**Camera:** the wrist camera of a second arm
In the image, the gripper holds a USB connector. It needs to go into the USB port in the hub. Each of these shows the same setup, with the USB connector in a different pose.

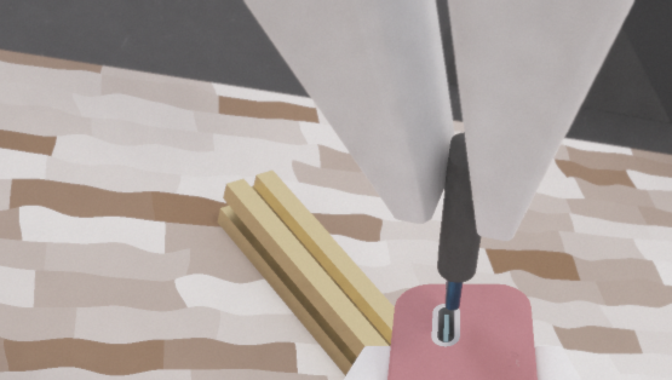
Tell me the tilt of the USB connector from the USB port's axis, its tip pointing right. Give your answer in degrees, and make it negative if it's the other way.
-6

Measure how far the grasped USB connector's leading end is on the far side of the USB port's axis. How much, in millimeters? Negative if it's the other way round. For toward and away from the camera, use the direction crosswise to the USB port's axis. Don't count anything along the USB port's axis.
1.0

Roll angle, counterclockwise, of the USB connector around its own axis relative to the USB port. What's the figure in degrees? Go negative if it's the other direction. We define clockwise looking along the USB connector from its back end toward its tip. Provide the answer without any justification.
-1

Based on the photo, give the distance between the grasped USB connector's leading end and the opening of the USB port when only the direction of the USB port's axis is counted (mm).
6.0

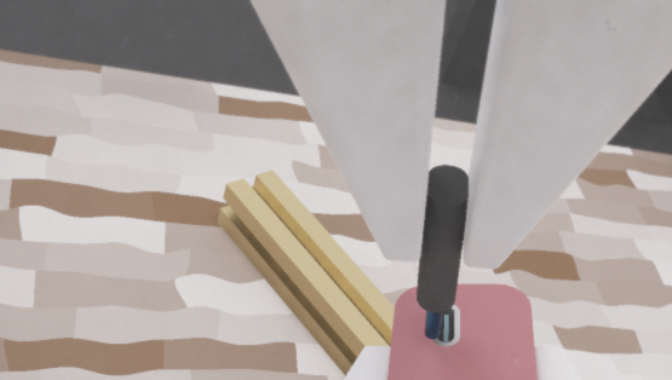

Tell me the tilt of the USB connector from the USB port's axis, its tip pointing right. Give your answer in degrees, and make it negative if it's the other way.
-6

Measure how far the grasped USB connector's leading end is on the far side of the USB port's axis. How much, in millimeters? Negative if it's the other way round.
-1.5

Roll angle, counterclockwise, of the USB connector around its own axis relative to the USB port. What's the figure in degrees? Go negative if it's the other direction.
0

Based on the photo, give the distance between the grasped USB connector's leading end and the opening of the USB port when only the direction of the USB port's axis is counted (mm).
2.0

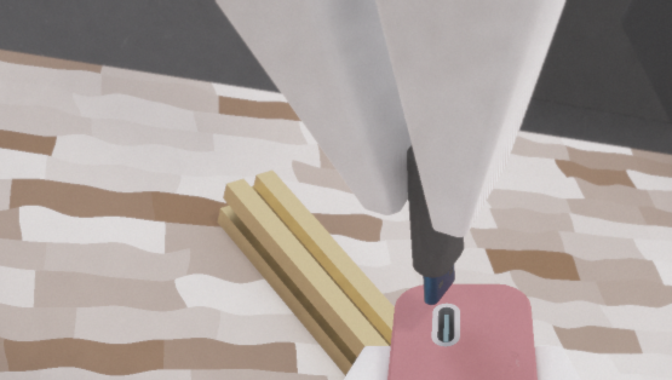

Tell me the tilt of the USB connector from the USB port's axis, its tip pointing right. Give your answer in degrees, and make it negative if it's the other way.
0

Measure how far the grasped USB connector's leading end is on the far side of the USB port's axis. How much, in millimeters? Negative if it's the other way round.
1.4

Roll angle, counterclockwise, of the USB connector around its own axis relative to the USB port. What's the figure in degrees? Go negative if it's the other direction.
-26

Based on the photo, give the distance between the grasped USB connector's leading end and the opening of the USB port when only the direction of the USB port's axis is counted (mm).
6.6

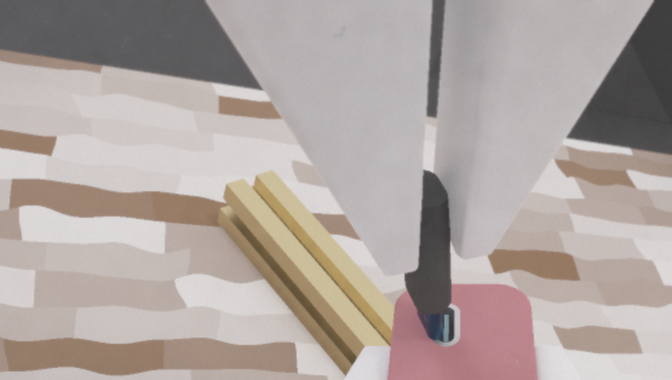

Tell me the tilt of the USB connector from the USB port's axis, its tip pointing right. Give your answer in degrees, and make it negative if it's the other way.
0

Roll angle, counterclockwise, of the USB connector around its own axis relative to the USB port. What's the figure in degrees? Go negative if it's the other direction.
21

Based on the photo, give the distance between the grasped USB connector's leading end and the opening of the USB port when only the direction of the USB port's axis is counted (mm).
0.1

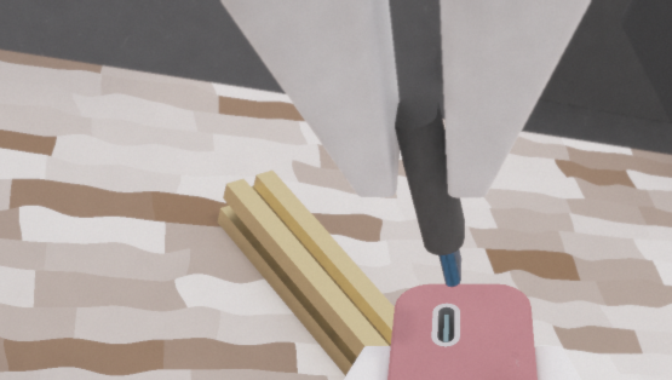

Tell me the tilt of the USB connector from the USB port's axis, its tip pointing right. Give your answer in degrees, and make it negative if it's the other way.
10

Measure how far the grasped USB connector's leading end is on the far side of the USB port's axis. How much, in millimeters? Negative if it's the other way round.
-2.2

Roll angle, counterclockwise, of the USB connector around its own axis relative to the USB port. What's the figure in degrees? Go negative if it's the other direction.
0

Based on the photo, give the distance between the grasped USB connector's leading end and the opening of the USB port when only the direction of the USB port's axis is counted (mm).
13.7

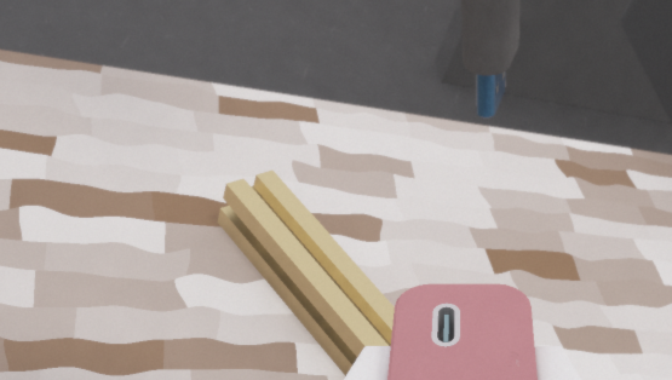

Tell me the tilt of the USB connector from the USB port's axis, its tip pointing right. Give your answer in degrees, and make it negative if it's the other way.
1

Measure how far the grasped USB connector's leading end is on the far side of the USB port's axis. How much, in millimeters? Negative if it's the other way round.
0.0

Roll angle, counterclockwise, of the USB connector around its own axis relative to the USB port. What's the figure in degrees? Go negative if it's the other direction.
-15

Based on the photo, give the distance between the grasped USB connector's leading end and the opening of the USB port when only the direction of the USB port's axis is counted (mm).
42.3
